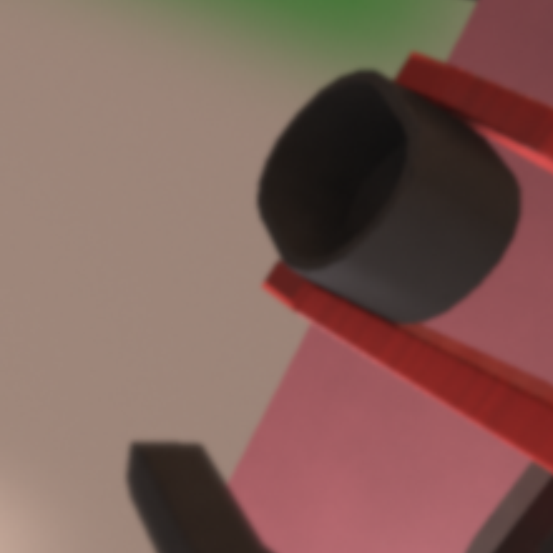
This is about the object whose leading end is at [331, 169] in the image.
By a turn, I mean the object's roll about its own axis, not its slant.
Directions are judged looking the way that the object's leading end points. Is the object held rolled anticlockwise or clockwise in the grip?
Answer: Anticlockwise
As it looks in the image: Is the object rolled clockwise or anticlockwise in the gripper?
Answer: Clockwise
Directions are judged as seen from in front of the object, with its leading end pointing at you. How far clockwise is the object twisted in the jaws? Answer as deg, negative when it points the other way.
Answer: 16
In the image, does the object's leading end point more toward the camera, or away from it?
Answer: Toward
